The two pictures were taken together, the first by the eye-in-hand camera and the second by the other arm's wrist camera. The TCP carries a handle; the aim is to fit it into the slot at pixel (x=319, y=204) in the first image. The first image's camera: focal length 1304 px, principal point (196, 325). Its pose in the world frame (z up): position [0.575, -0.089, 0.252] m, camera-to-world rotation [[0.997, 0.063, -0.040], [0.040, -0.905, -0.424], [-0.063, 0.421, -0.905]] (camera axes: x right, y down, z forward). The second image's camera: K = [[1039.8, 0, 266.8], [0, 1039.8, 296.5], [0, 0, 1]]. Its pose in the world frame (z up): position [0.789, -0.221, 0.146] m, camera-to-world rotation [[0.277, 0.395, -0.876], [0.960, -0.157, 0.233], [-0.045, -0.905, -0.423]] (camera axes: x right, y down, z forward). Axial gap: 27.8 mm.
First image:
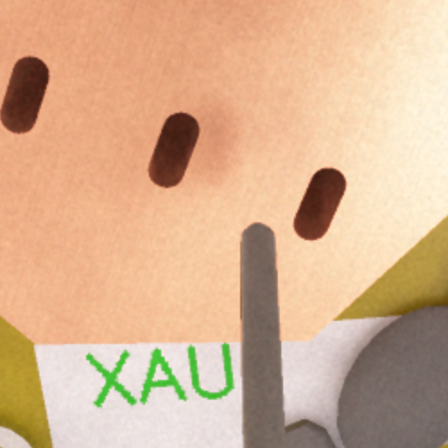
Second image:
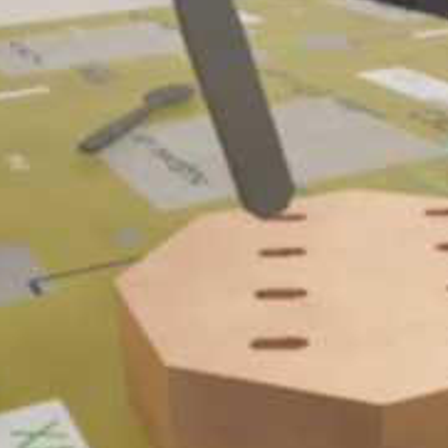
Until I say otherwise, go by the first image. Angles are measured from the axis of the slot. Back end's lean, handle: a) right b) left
a
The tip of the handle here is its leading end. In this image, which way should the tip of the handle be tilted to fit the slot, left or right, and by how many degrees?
Right, 2.0 degrees
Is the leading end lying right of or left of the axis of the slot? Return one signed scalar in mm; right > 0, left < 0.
-10.2
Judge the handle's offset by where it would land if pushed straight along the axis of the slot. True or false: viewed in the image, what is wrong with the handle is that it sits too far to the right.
False
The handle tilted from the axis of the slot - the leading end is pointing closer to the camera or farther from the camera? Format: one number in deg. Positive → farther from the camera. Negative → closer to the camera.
-16.1
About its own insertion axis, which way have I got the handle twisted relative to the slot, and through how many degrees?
Counterclockwise, through 19.8 degrees.
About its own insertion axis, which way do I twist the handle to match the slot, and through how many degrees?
Clockwise, through 19.8 degrees.
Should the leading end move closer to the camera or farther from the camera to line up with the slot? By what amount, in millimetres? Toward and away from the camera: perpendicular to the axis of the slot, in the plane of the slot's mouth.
Farther, 3.9 mm
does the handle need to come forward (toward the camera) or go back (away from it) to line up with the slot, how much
back, 3.9 mm
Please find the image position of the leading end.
(257, 242)
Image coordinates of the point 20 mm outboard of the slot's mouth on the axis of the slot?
(322, 246)
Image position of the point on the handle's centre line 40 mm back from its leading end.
(263, 427)
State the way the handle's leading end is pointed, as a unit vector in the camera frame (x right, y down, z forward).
[0.02, -0.65, 0.76]
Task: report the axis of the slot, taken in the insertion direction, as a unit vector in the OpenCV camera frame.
[0.06, -0.42, 0.90]
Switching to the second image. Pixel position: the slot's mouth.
(279, 343)
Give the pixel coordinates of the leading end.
(273, 212)
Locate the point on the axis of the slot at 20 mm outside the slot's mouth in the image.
(275, 263)
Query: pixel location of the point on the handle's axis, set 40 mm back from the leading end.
(218, 48)
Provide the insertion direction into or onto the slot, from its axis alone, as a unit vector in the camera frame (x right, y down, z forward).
[0.05, 0.91, 0.42]
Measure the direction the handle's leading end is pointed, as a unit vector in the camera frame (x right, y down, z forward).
[0.29, 0.80, 0.52]
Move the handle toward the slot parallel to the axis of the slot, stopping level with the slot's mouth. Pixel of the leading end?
(278, 322)
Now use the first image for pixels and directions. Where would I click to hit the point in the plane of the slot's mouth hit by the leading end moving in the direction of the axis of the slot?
(260, 183)
